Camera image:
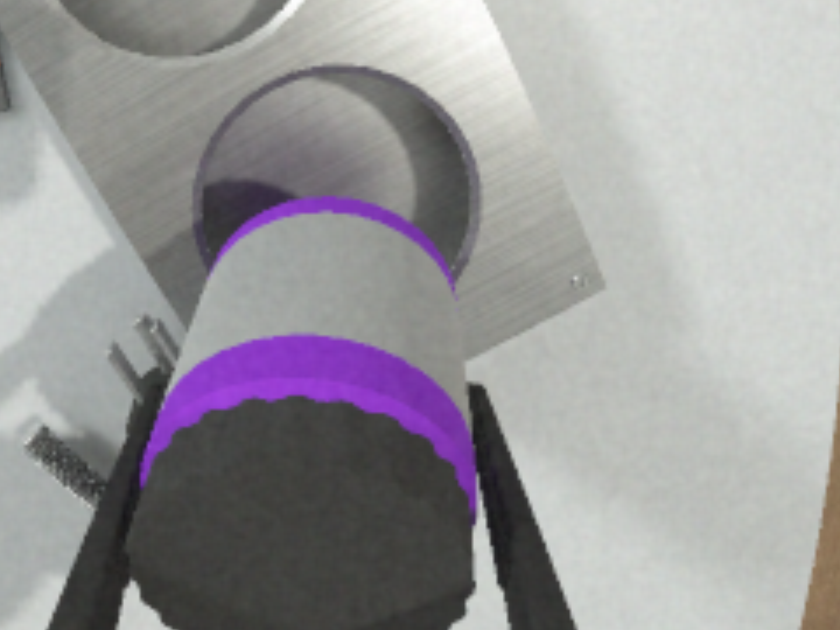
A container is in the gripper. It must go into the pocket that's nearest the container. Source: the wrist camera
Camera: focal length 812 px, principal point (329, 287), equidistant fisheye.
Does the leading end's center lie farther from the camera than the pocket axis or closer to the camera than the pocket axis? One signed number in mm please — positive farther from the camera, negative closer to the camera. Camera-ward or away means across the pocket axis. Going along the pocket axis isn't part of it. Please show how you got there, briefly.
Leading end at (331, 304), pocket at (338, 211)
Gap along the axis ≈ 16.1 mm
Pushed straight in, it lands at (326, 277)
Its miss has a component of 60.8 px farther from the camera
Scale that way ≈ 4.37 px/mm
Offset = 60.8 / 4.37 = 13.9 mm
=> 13.9
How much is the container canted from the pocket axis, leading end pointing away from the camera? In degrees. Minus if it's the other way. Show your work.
Leading end at (331, 304)
50 mm back along its center line: (310, 482)
If it were straight, that would be at (357, 434)
The difference has a component of 40.1 px farther from the camera
At about 5.58 px/mm, that's 40.1 / 5.58 = 7.2 mm
Its tail end leans asin(7.2 / 50) = 8° that way, so its leading end points closer to the camera
=> -8
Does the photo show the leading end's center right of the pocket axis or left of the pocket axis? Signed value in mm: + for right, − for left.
-6.1
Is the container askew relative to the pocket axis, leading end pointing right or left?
Right
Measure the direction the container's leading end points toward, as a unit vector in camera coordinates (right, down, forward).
[0.07, -0.52, 0.85]
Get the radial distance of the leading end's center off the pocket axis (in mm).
15.2 mm
